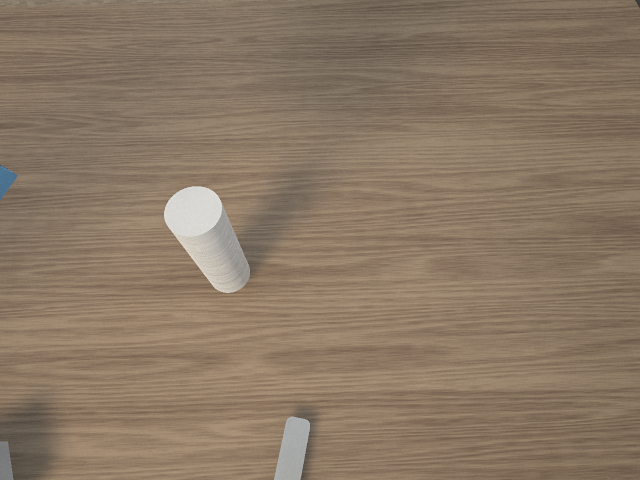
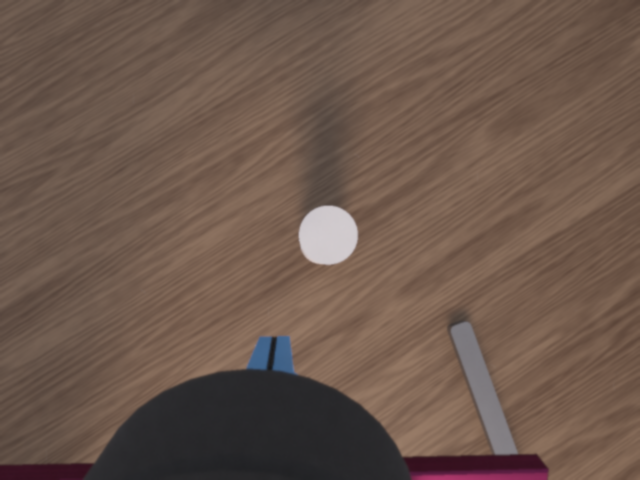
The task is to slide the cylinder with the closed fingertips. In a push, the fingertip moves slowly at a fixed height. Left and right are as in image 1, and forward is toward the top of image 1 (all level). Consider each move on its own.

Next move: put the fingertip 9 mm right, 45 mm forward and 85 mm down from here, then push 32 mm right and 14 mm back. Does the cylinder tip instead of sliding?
Yes.

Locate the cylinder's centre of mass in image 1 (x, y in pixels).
(214, 247)

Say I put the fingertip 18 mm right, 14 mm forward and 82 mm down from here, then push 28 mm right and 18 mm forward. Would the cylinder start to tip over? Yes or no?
Yes

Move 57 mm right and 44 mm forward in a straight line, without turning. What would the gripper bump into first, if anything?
Nothing
